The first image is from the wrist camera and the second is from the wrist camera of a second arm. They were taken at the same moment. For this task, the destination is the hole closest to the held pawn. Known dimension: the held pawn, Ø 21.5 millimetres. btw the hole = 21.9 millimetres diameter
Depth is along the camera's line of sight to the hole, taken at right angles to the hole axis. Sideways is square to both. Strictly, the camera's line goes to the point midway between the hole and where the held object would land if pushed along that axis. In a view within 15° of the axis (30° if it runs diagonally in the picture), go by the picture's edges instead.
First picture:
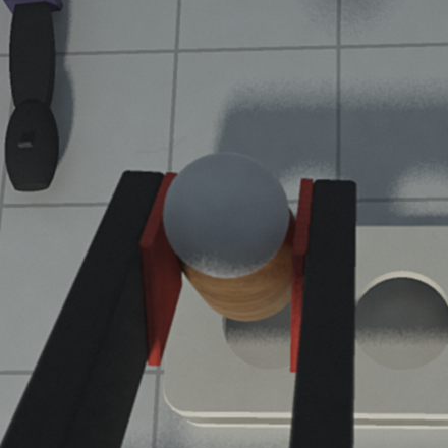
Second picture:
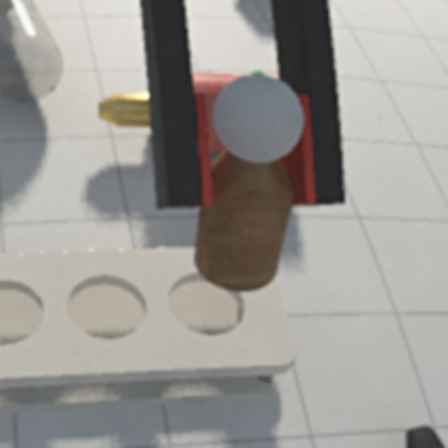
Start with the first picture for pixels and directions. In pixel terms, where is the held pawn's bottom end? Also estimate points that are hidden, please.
[247, 267]
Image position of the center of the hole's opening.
[272, 319]
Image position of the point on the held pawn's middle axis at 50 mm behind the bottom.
[222, 205]
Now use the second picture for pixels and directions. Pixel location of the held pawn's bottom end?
[235, 262]
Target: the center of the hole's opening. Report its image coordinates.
[206, 302]
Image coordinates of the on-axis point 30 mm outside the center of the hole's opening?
[228, 232]
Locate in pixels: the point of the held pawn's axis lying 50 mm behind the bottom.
[261, 94]
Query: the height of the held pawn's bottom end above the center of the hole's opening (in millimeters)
24 mm
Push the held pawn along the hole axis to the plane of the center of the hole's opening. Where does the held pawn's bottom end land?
[218, 316]
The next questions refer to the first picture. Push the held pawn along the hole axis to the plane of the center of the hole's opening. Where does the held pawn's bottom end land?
[262, 298]
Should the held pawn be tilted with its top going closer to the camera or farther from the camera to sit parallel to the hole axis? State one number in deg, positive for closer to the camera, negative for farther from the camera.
-7
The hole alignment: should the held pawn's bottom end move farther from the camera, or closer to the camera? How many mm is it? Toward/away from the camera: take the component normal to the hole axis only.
Closer, 5 mm
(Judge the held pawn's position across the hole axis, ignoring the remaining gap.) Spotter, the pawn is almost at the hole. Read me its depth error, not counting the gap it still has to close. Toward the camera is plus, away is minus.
-5 mm
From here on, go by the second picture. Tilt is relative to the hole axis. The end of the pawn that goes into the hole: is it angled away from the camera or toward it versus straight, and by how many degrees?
Toward the camera, 4°
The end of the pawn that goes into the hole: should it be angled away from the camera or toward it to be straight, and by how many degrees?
Away from the camera, 4°
